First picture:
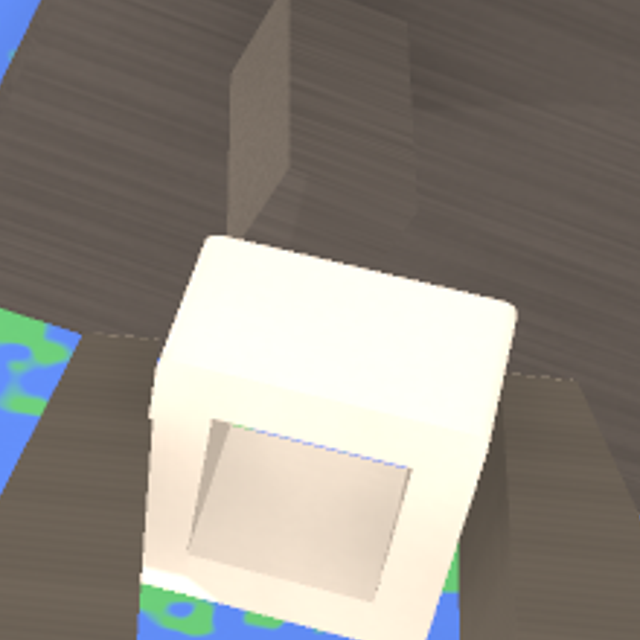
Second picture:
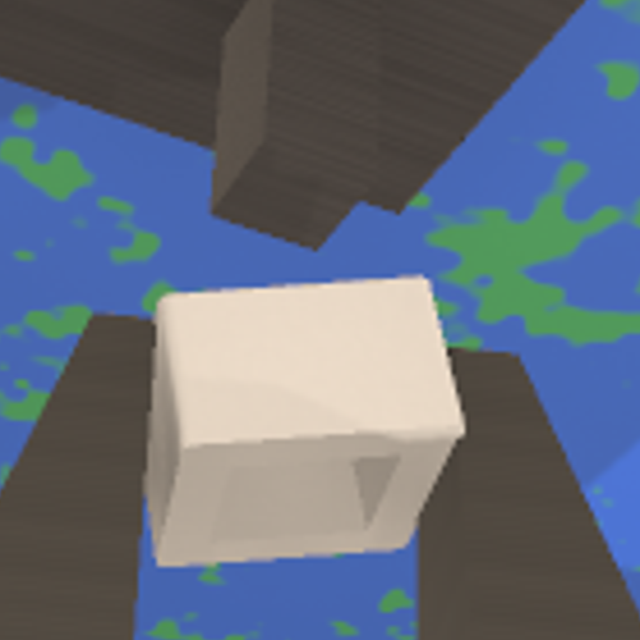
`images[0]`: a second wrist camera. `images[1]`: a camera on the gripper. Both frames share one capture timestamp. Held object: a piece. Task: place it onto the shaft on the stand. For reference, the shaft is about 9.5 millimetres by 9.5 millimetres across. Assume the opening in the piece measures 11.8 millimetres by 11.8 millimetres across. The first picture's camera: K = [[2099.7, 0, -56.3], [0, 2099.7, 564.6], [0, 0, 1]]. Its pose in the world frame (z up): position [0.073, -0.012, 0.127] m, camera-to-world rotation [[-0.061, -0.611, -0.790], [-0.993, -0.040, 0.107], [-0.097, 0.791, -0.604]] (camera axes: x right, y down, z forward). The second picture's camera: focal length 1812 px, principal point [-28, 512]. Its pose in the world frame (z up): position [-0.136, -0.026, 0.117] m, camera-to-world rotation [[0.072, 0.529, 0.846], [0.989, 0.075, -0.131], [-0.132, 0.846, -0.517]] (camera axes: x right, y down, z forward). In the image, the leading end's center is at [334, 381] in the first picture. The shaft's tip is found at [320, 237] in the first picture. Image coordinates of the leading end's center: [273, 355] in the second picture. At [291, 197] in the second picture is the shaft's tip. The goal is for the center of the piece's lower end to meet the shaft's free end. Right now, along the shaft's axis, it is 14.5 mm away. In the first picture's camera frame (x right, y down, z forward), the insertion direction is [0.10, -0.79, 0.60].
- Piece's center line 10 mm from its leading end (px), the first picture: [302, 487]
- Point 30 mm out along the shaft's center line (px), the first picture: [326, 586]
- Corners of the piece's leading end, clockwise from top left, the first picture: [207, 228], [521, 302], [451, 521], [170, 450]
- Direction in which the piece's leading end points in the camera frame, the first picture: [0.31, -0.70, 0.64]
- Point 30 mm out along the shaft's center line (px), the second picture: [273, 523]
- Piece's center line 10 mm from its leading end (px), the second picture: [296, 473]
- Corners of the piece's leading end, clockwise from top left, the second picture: [158, 292], [431, 273], [374, 410], [134, 428]
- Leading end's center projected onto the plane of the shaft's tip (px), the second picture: [282, 208]
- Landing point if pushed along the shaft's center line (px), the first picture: [330, 223]

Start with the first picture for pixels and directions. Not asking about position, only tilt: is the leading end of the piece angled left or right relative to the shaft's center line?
Right

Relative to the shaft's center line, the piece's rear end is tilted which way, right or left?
Left

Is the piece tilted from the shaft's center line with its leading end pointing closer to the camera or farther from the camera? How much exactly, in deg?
Farther, 6.8 degrees

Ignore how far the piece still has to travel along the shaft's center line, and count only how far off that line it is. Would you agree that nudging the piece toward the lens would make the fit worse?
Yes

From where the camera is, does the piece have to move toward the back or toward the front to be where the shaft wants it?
back

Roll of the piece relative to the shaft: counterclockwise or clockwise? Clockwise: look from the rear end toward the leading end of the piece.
Counterclockwise
